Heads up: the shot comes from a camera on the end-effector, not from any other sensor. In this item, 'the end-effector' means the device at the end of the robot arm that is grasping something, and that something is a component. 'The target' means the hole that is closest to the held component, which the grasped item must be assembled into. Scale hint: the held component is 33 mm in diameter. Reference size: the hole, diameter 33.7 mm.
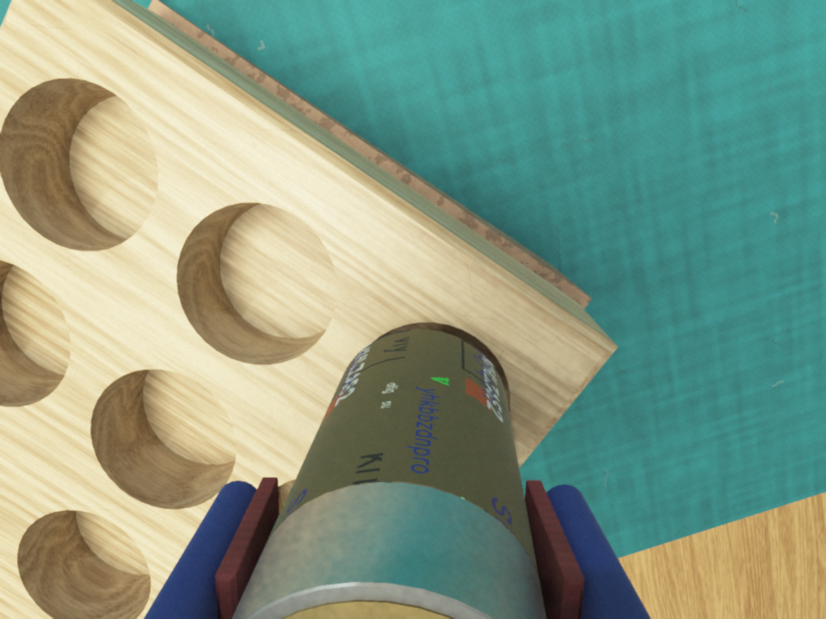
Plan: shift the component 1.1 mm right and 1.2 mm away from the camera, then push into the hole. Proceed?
Not yet. Tilt the component's back end 5 deg toward the camera, pivoting on its tip. Then make that move, and push it straight in.
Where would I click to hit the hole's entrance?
(428, 400)
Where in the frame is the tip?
(421, 407)
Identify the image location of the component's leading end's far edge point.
(407, 478)
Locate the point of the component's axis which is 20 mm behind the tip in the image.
(413, 467)
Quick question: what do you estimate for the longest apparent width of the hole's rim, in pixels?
163
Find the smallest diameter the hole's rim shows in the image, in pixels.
151
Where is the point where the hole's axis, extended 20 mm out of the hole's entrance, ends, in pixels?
(420, 445)
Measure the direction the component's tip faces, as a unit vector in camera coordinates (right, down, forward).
[0.07, -0.31, 0.95]
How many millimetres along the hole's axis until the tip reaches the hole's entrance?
7.1 mm
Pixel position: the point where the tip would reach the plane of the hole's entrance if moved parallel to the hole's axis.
(424, 394)
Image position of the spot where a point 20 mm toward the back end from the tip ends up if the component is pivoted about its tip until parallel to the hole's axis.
(411, 457)
